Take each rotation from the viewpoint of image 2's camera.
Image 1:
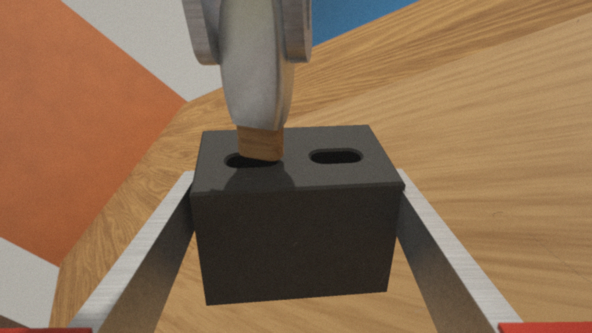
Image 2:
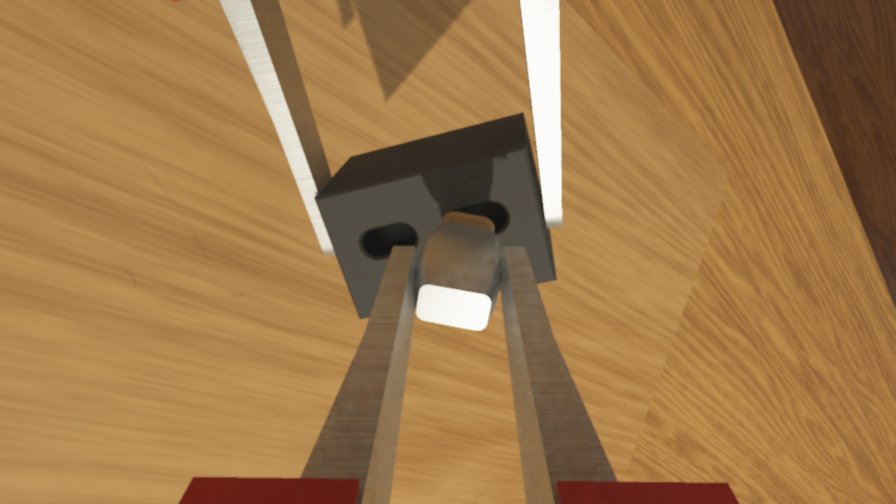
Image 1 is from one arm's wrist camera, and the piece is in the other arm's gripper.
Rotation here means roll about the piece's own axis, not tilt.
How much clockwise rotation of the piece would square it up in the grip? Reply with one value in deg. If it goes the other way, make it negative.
-9.1
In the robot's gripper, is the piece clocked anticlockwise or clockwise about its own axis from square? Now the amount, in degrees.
clockwise, 9.1°
